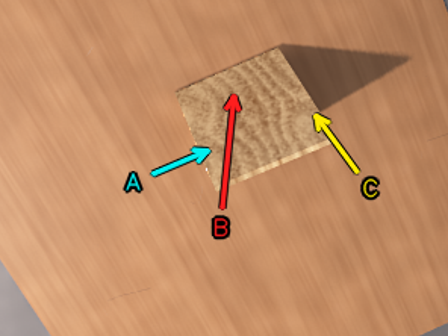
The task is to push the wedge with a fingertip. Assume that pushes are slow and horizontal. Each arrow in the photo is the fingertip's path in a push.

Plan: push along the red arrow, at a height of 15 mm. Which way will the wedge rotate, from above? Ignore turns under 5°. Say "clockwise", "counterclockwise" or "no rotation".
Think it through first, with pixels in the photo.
The push goes from (222, 207) to (233, 96).
In the photo, it goes mostly up.
The center of mass is at (250, 123).
The push's line passes left of the center of mass.
Pushing up, left of the center of mass, turns it clockwise.
Answer: clockwise
